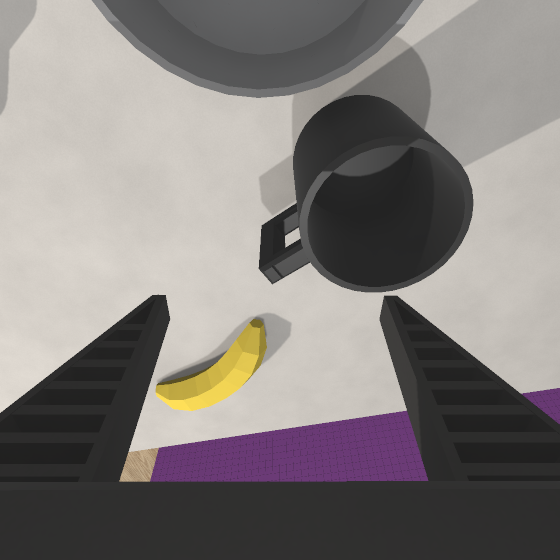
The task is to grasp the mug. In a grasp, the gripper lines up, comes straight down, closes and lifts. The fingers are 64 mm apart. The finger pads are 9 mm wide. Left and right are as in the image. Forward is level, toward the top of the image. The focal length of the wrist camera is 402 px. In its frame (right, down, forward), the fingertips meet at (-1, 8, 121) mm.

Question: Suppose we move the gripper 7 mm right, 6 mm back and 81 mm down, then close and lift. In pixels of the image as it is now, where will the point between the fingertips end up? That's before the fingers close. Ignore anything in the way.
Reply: (289, 210)

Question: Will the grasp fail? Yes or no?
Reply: No

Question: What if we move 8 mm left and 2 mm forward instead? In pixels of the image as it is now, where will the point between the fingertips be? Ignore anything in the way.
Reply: (249, 302)

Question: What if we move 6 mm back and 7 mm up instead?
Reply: (276, 337)

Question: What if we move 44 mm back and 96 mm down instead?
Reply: (276, 261)

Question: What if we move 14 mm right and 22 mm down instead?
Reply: (315, 267)

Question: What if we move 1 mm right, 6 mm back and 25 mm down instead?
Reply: (277, 275)

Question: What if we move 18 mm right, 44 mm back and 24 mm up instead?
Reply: (332, 465)

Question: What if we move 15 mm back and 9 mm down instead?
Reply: (275, 324)

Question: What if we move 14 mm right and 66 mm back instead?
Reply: (312, 438)
